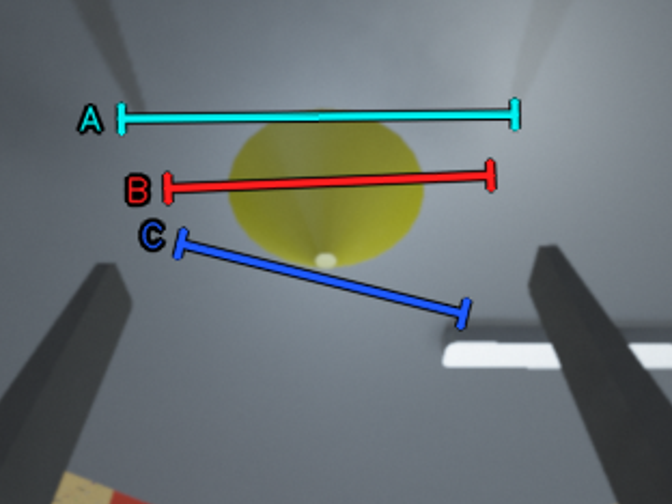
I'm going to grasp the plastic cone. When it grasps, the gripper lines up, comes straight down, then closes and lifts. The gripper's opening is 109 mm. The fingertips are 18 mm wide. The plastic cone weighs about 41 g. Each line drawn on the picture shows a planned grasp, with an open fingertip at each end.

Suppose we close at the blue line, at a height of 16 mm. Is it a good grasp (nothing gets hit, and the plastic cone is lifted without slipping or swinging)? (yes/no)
no
